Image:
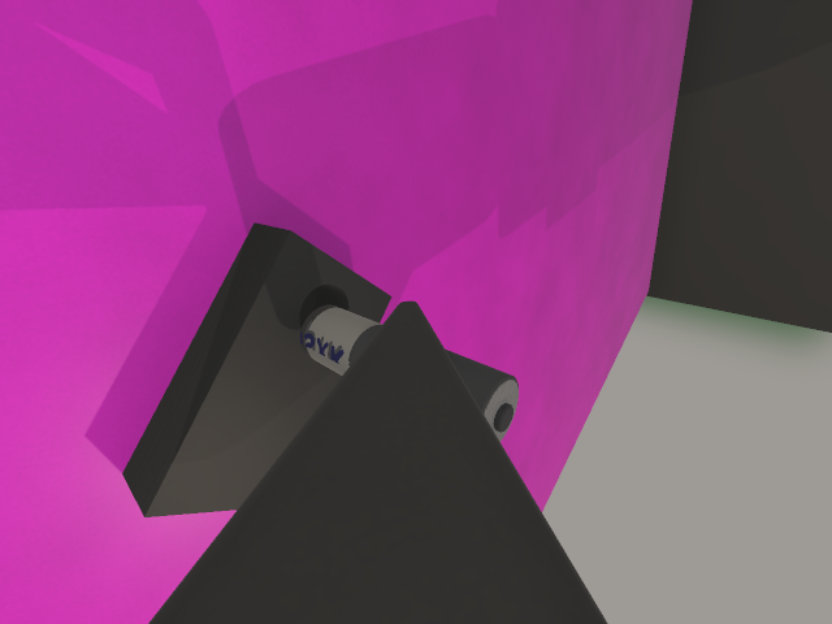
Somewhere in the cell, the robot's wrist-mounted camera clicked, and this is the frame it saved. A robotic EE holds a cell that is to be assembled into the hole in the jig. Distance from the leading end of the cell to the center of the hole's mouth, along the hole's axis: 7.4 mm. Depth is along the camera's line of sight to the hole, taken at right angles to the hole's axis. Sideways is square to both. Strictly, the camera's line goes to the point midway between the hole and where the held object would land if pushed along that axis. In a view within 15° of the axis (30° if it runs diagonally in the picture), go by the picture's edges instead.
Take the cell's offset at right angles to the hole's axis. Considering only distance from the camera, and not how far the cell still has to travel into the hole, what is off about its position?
It is too close to the camera
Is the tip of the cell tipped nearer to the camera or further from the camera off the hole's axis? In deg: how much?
0°
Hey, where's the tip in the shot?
(324, 332)
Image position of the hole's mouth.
(325, 313)
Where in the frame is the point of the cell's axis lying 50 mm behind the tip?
(500, 415)
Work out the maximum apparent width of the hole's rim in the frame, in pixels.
59 px
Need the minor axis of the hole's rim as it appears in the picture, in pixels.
46 px
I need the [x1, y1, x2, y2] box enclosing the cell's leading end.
[299, 304, 346, 358]
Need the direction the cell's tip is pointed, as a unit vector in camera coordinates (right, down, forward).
[-0.75, -0.25, 0.61]
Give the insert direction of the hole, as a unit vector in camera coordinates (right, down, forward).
[-0.75, -0.25, 0.61]
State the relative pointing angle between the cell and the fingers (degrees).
49°
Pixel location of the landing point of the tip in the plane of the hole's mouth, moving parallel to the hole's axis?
(307, 324)
